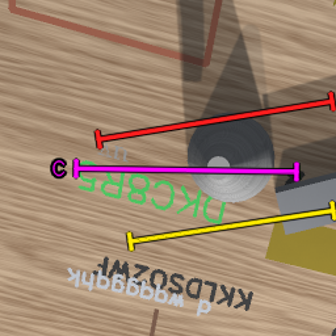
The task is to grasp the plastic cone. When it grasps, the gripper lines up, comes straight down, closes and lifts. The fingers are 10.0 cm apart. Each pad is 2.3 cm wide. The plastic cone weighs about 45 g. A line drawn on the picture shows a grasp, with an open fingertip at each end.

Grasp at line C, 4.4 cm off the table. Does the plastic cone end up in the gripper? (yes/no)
yes
